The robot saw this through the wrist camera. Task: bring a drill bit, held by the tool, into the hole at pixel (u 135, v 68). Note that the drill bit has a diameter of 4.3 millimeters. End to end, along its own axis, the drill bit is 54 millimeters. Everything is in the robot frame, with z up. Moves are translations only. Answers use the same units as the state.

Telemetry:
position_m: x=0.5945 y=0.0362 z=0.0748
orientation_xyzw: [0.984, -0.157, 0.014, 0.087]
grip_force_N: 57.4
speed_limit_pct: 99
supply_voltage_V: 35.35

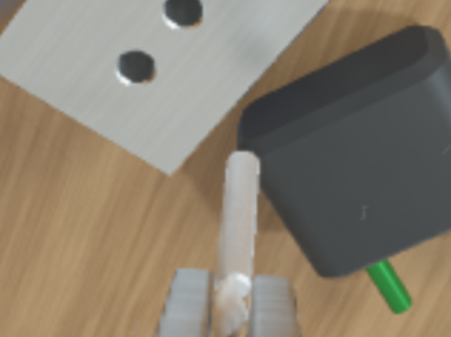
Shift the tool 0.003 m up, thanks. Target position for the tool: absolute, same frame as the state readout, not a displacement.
x=0.5945 y=0.0362 z=0.0778
